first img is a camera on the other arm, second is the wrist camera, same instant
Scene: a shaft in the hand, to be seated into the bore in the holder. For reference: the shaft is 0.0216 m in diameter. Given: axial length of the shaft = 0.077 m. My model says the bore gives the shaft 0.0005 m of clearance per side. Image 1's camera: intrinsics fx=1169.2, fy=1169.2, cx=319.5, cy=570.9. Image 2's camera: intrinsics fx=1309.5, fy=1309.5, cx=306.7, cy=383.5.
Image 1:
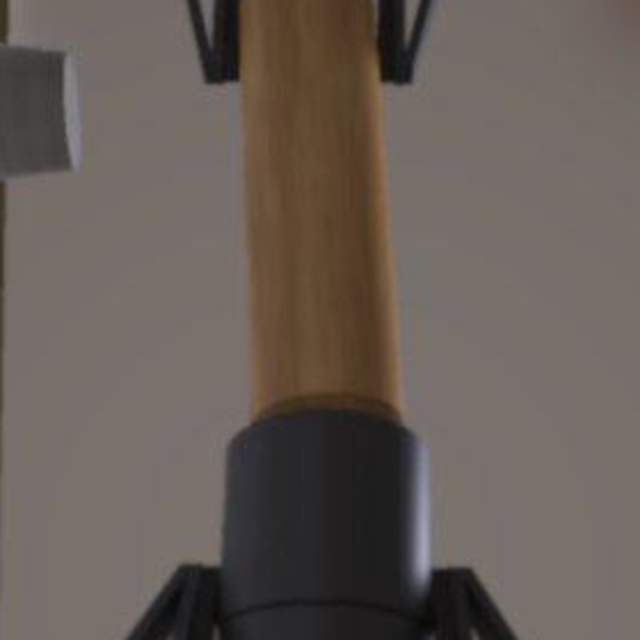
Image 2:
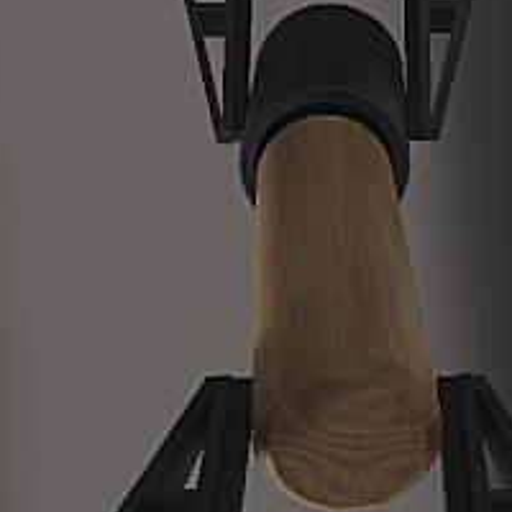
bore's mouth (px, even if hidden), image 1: [327, 455]
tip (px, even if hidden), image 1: [327, 440]
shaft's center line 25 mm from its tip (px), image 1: [320, 284]
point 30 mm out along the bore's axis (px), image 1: [330, 273]
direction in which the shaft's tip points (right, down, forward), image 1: [0.04, 0.95, -0.32]
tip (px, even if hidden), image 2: [324, 174]
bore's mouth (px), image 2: [324, 168]
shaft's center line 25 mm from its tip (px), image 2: [330, 242]
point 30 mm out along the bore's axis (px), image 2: [319, 257]
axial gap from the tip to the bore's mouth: 2 mm
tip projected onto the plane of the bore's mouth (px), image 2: [324, 168]
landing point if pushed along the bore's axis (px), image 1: [327, 455]
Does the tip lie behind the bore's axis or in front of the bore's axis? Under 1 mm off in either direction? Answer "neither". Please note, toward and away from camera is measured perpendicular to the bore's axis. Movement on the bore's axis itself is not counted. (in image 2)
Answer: neither
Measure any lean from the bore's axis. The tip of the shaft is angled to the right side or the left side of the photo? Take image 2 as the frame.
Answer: It is angled to the left side.
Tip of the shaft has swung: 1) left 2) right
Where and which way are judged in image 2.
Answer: 1
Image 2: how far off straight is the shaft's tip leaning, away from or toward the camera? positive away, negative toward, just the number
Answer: +3°
